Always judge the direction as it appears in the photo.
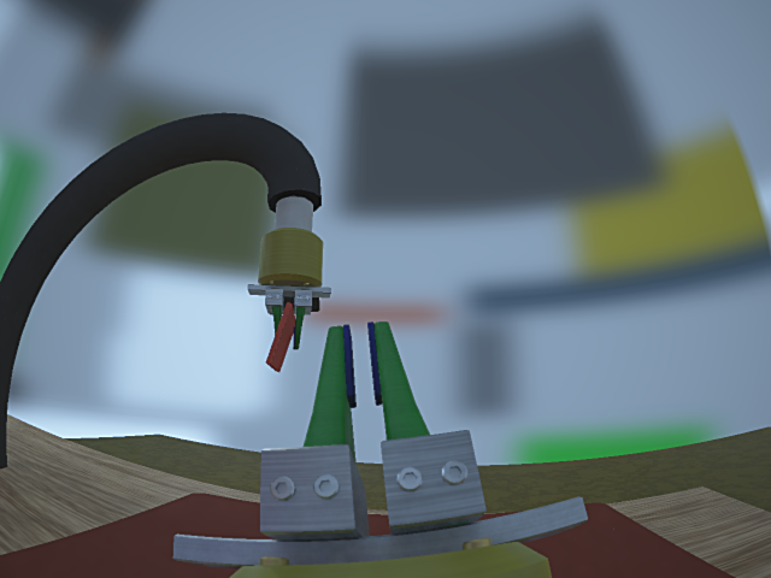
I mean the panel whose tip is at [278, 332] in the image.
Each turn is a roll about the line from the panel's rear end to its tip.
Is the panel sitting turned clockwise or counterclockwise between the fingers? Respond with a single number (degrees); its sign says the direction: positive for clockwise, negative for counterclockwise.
18
